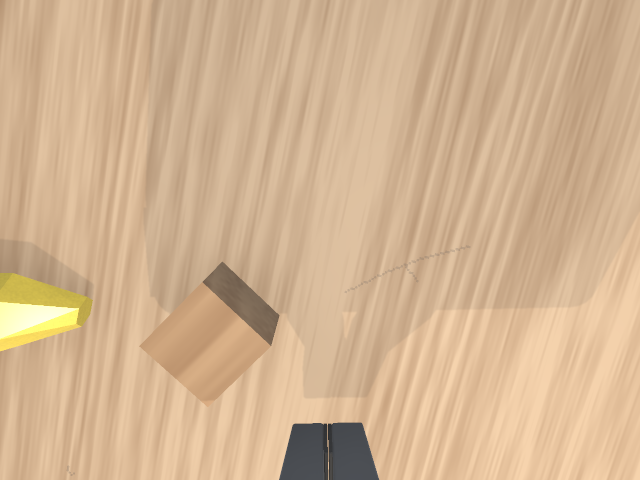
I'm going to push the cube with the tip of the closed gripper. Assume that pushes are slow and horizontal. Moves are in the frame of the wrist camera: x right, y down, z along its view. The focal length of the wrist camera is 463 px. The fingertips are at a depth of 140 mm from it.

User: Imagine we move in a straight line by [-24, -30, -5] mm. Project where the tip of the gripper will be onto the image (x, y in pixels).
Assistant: [247, 344]

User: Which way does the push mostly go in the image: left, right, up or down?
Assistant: up

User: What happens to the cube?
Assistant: It slides, and turns counterclockwise by about 5° (seen from above).
